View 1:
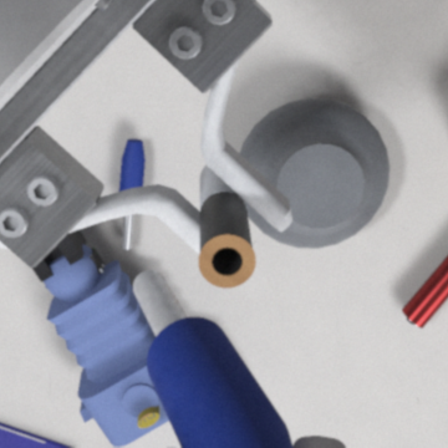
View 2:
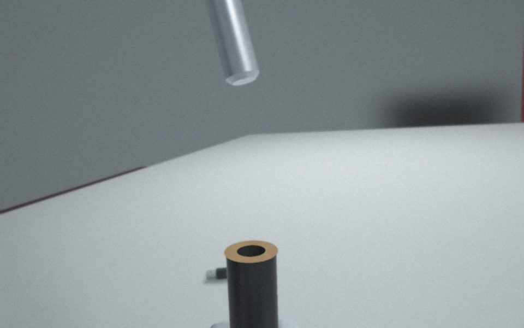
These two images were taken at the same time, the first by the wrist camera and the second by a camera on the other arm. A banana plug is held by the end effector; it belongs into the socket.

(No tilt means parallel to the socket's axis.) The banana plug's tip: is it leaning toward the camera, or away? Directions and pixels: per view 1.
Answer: away

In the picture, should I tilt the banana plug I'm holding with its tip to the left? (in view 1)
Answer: No

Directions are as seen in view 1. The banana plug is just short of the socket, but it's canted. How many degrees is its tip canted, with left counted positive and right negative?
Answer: +16.3°

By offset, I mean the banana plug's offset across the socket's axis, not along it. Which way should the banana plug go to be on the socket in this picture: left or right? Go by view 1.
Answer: right

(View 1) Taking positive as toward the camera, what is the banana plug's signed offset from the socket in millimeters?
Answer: +9.9 mm

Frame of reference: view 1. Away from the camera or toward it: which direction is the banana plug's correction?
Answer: Away from the camera.
